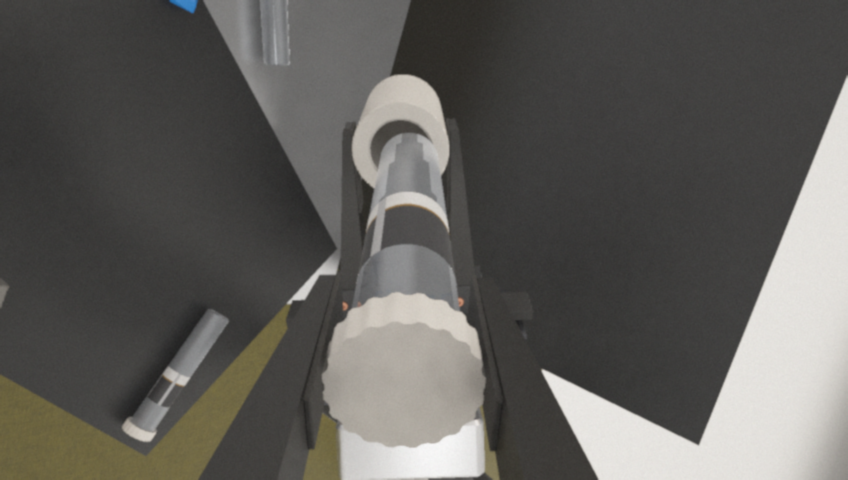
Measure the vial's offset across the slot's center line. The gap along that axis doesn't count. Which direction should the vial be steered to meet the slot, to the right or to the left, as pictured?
It should be steered to the left.
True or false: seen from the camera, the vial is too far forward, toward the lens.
False
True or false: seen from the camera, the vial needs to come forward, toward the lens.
True
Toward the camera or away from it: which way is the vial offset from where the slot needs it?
Away
